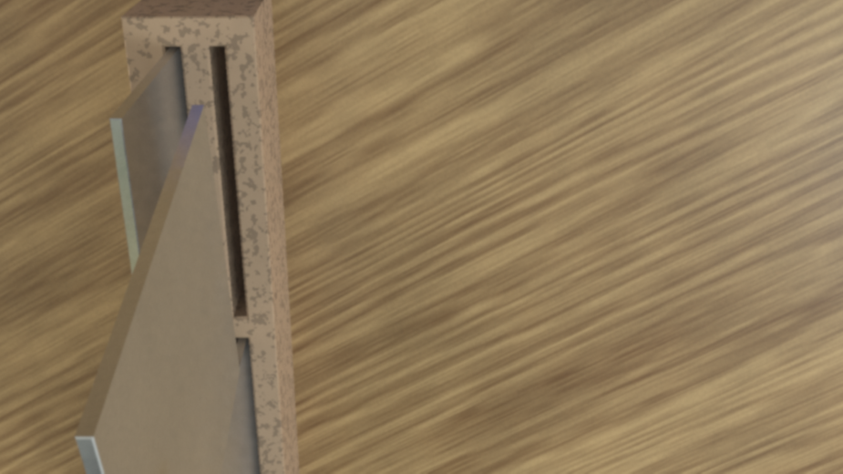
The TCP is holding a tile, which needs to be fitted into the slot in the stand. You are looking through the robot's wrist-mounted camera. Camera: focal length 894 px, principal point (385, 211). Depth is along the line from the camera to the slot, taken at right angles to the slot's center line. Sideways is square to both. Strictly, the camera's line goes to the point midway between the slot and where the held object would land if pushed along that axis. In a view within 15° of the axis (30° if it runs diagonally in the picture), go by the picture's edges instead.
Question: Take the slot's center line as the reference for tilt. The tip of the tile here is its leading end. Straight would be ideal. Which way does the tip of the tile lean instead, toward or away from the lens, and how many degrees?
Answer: Toward the lens, 10°

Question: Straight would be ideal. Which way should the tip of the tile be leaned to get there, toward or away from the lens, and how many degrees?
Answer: Away from the lens, 10°

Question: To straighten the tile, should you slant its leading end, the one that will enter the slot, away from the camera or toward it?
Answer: away

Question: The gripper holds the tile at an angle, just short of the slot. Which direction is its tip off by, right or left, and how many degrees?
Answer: Left, 4 degrees

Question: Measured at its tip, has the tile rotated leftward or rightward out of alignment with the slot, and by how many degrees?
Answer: Leftward, 4°

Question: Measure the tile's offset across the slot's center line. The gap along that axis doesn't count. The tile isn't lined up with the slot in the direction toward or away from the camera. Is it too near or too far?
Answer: Too near

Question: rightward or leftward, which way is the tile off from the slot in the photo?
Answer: rightward
